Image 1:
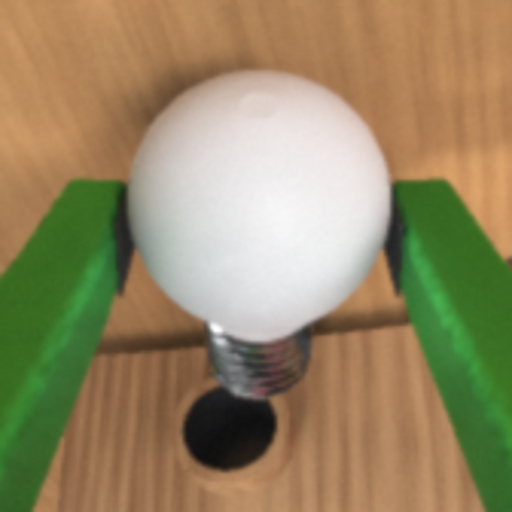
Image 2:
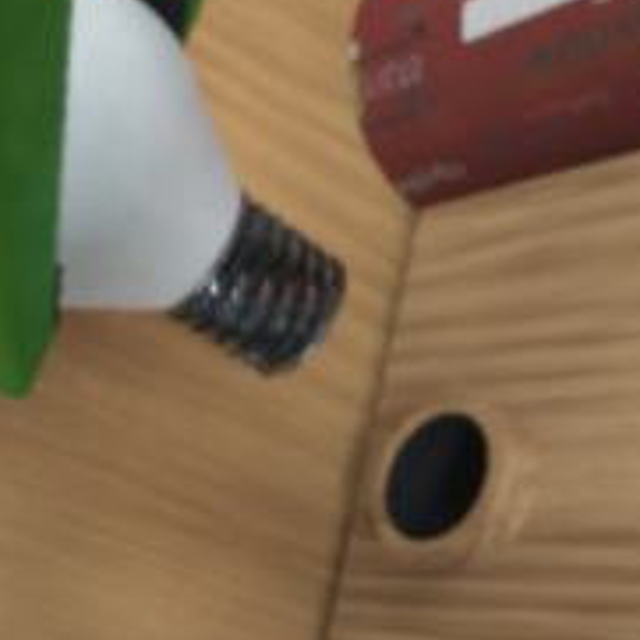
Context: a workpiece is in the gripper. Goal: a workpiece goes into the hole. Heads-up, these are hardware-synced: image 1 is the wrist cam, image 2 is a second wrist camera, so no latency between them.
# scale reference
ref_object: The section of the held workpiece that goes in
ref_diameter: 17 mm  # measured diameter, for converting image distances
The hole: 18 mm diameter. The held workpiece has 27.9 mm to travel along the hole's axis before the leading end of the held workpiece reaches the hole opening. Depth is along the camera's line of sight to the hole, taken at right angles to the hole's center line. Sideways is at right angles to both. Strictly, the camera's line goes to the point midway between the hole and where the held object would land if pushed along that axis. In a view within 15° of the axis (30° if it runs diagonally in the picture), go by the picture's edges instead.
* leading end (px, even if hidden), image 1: (259, 357)
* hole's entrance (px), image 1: (229, 427)
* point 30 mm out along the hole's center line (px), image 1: (189, 355)
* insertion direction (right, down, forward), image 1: [0.19, 0.69, 0.69]
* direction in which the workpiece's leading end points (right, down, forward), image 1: [0.00, 0.79, 0.62]
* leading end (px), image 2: (302, 321)
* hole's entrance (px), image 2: (435, 476)
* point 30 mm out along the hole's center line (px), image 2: (267, 402)
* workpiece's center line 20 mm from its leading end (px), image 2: (173, 231)
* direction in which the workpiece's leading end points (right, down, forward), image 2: [0.80, 0.43, 0.42]
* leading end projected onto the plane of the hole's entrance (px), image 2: (454, 396)
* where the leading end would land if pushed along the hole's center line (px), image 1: (288, 424)
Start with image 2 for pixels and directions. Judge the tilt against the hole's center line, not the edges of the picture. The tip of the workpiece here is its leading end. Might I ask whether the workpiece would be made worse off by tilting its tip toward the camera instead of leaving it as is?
Yes
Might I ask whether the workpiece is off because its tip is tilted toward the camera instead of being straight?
Yes
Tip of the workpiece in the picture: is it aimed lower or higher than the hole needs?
lower
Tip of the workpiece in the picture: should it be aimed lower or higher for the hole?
higher
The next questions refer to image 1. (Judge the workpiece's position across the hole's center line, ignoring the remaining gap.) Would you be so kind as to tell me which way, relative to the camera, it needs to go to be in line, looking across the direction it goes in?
Away from the camera
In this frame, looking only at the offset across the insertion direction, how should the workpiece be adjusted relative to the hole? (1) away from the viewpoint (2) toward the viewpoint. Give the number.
1
